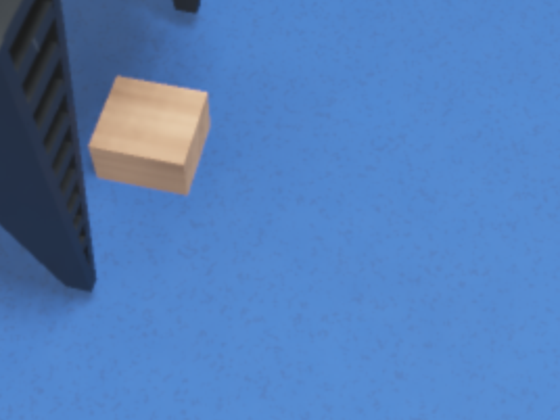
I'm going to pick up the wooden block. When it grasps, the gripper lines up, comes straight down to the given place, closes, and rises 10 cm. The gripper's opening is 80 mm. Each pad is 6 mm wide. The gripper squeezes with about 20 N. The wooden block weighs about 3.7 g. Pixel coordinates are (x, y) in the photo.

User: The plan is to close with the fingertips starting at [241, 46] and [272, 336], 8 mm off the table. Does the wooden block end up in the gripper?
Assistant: No
